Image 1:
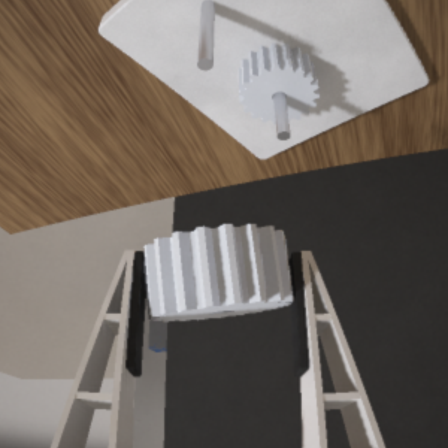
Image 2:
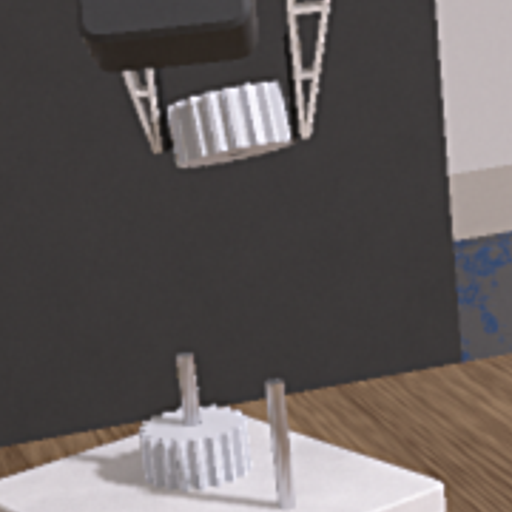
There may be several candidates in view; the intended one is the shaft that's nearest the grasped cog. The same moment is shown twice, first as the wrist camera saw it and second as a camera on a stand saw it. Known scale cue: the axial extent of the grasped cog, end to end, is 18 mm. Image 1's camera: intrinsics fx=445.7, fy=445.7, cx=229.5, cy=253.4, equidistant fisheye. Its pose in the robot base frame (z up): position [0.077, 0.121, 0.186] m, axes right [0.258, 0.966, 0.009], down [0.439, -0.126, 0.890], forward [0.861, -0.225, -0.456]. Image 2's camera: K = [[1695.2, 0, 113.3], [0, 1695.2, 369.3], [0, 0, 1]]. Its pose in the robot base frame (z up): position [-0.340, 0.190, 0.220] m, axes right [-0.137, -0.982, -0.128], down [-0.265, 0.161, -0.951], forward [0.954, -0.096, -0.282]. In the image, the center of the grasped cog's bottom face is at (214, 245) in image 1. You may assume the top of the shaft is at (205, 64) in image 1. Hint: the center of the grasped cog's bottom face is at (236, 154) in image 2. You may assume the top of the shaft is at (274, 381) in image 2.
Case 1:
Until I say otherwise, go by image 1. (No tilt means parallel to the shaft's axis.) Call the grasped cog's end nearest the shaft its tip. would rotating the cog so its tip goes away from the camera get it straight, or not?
yes

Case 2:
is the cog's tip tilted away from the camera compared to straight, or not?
no

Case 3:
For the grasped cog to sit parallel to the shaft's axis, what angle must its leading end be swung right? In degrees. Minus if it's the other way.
7

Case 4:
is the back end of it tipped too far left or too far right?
right
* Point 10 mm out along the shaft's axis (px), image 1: (204, 81)
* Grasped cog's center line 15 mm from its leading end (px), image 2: (226, 106)
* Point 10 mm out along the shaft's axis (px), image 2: (270, 352)
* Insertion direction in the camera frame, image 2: [0.13, 0.95, 0.28]
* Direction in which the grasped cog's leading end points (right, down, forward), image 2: [0.20, 0.98, 0.01]
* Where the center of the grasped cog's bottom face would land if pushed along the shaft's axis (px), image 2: (261, 382)
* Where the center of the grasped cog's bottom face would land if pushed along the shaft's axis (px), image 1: (216, 65)

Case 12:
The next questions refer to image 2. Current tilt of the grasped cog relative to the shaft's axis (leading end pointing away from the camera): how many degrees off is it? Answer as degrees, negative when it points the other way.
-15
